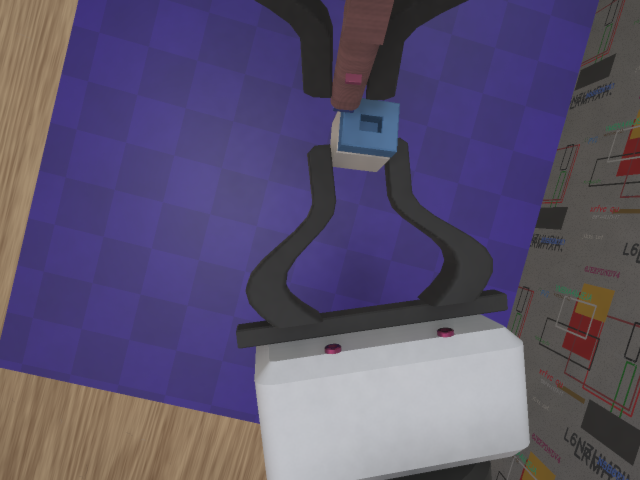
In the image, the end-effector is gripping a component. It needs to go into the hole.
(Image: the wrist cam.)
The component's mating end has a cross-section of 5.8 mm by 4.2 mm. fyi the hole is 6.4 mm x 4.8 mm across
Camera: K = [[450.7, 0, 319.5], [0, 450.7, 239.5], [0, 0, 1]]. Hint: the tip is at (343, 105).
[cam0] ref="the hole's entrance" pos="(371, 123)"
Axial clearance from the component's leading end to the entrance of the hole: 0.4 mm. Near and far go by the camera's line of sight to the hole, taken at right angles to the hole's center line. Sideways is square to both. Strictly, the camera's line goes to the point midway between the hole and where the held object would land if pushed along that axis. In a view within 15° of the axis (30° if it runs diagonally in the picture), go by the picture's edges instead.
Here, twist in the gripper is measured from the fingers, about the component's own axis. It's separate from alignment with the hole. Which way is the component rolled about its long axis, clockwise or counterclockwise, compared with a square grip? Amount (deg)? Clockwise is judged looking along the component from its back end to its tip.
Clockwise, 1°

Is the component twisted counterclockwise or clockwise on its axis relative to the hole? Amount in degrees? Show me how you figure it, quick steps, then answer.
Across its tip, its midline runs from (333, 104) to (353, 106)
Matched to the hole, that would run from (333, 104) to (353, 106)
So it's rolled about 0°
So: 0°

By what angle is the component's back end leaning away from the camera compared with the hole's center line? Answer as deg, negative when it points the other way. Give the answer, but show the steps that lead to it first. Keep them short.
If it were straight, the component would be seen about 26° from end-on
It's seen about 24° from end-on
Its back end leans 26 - 24 = 2° toward the camera, so its tip points away from the camera
So: -2

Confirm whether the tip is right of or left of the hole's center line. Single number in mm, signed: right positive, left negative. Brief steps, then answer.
Tip at (343, 105), hole at (371, 123)
Gap along the axis ≈ 0.4 mm
Pushed straight in, it lands at (343, 105)
Its miss has a component of 32.8 px left
Scale that way ≈ 3.51 px/mm
Offset = 32.8 / 3.51 = 9.3 mm
So: -9.3

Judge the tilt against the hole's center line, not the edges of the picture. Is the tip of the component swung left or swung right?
It's swung right.

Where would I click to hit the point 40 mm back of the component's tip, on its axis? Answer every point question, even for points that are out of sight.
(364, 21)

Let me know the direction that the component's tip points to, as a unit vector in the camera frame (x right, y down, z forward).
[-0.05, 0.12, 0.99]

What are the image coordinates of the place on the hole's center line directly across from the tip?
(371, 122)

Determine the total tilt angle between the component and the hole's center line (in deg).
5°
